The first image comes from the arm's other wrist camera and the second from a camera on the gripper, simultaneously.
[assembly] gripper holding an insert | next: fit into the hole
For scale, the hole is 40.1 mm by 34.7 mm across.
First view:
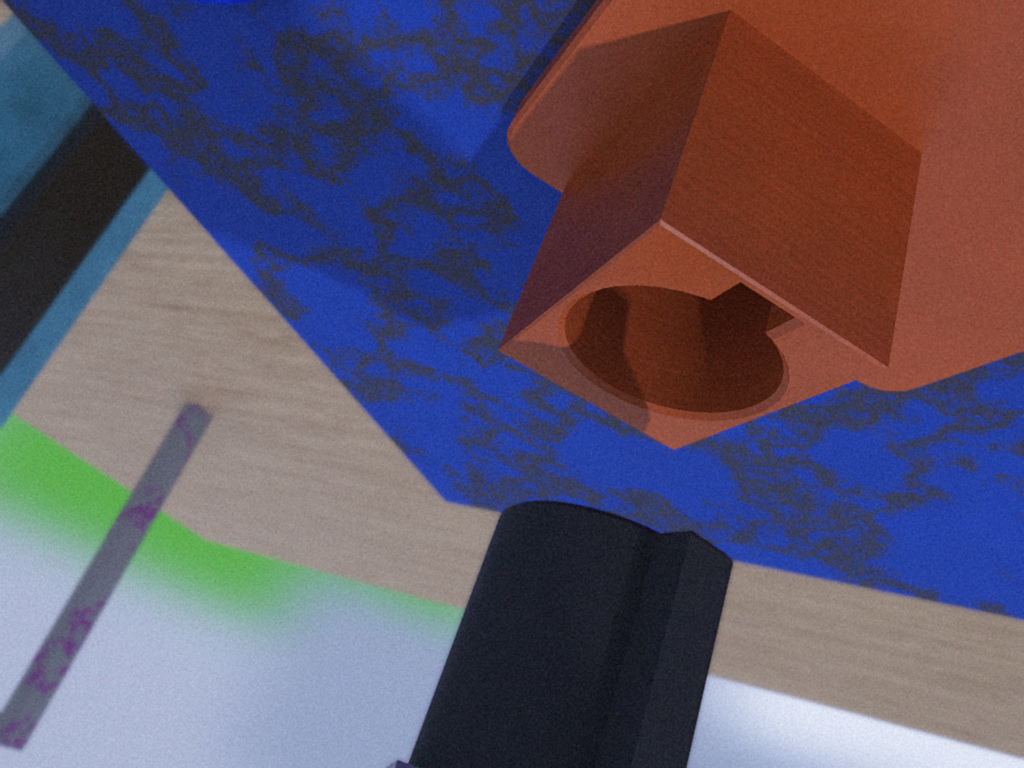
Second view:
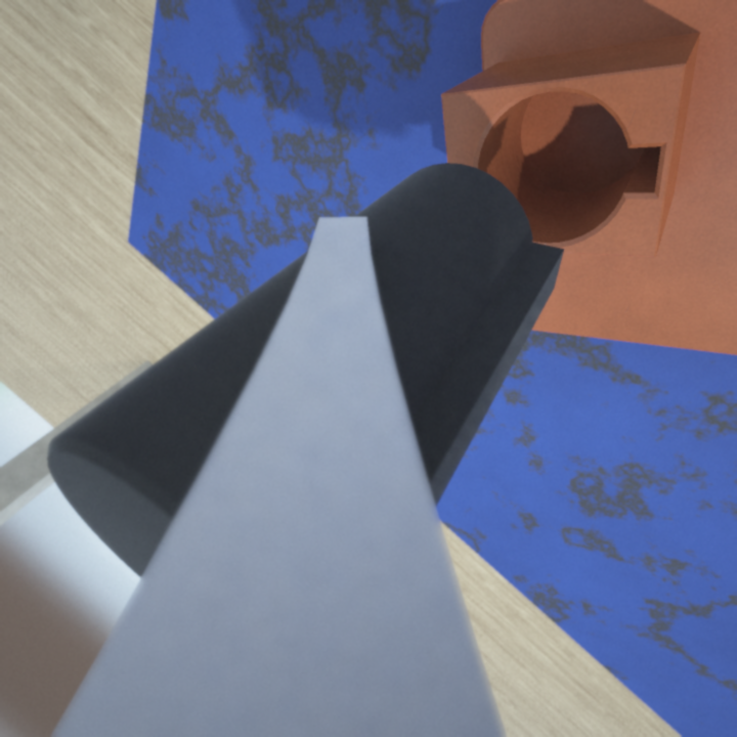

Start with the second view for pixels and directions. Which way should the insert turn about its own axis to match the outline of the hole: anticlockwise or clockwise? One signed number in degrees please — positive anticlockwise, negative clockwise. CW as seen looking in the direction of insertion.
+11
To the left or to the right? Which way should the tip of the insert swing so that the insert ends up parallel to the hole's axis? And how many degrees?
0°
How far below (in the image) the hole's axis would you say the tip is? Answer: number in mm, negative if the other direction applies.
+7.3
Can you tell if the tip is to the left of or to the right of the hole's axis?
Left
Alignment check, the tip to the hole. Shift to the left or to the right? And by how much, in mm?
10.5 mm right
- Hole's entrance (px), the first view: [668, 359]
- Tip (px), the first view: [603, 548]
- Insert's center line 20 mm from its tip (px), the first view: [565, 675]
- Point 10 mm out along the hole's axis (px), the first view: [652, 413]
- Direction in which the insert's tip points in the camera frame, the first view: [0.33, -0.83, 0.44]
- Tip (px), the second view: [455, 242]
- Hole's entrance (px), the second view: [546, 175]
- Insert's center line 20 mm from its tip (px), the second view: [414, 286]
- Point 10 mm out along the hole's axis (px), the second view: [534, 189]
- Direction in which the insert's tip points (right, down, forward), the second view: [0.50, -0.58, 0.65]
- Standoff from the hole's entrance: 28.3 mm
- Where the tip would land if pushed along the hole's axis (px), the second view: [498, 196]
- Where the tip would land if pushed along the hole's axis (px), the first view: [650, 395]
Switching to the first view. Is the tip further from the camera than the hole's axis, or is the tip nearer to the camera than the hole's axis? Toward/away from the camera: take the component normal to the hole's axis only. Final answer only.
Further
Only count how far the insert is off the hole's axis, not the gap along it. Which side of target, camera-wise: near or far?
Far.
